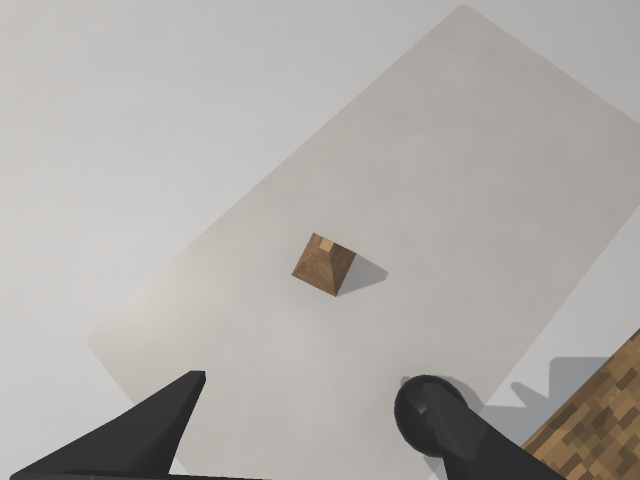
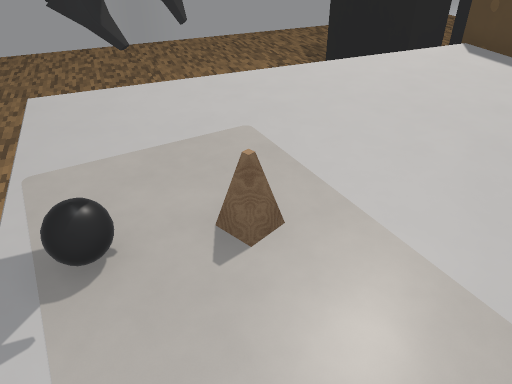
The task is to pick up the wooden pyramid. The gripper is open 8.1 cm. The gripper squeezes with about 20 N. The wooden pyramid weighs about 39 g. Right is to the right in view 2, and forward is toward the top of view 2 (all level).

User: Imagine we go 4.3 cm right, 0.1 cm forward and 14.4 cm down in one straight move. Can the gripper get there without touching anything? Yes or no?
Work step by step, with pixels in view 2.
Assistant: Path of the gripper's tip: (157, 34) to (223, 189)
Height above the table: 16.4 cm to 2.0 cm
Nothing is in the way.
Answer: Yes
